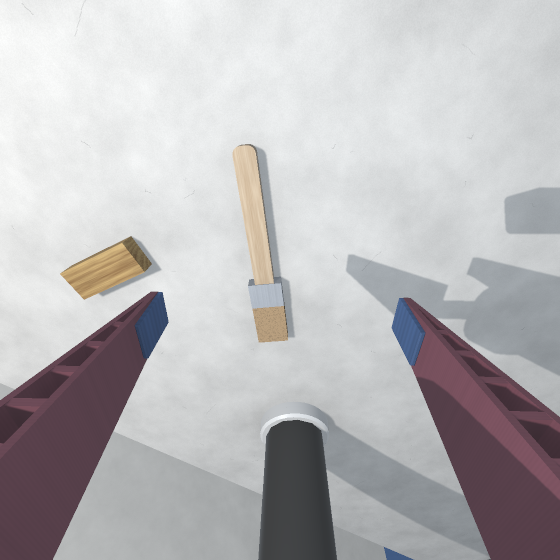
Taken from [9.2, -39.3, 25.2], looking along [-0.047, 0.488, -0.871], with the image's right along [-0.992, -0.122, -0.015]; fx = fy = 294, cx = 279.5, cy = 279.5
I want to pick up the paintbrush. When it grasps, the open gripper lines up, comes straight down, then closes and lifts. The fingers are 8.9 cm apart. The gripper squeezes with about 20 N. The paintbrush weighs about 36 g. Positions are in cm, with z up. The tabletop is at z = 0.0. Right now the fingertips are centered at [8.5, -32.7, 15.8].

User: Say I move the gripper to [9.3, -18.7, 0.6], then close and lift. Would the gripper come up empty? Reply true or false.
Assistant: false

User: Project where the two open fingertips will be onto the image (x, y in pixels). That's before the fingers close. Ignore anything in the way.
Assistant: [216, 332] and [299, 334]

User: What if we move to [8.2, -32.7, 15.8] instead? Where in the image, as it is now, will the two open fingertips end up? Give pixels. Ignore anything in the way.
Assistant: [173, 308] and [401, 314]

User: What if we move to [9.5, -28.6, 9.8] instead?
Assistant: [187, 304] and [328, 307]
